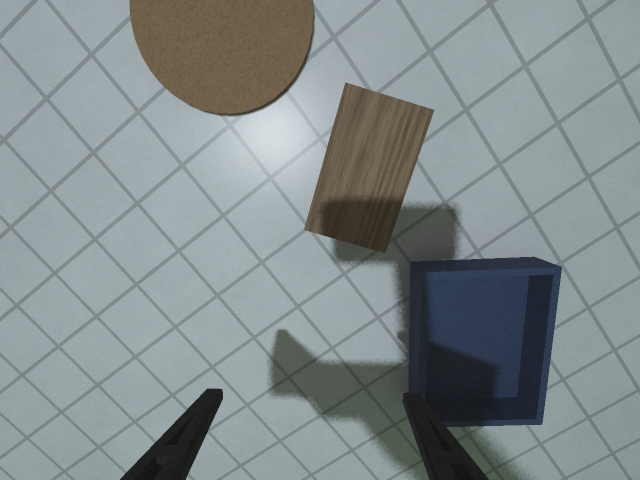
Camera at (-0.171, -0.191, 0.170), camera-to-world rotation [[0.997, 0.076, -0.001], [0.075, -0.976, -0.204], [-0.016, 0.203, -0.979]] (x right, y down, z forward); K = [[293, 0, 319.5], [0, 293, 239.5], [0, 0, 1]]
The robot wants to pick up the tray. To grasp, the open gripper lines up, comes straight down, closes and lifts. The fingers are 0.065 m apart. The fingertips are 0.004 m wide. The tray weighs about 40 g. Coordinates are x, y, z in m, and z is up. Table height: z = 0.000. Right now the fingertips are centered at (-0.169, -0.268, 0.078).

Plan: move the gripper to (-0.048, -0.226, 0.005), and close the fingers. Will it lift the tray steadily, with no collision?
No

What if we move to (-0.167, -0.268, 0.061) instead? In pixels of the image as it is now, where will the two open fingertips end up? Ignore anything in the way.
(241, 365) and (397, 368)

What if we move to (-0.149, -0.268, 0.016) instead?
(295, 318) and (410, 320)
